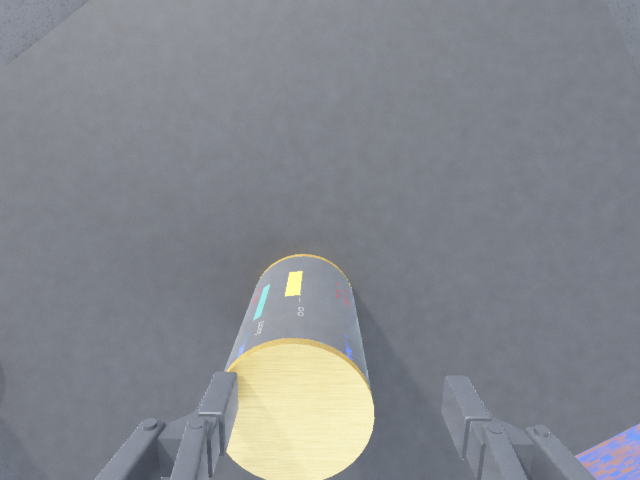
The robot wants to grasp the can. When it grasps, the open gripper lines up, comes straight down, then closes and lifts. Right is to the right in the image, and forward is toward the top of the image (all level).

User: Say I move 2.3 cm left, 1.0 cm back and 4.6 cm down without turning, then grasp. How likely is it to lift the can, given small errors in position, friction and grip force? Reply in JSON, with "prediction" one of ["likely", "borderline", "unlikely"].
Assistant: {"prediction": "likely"}
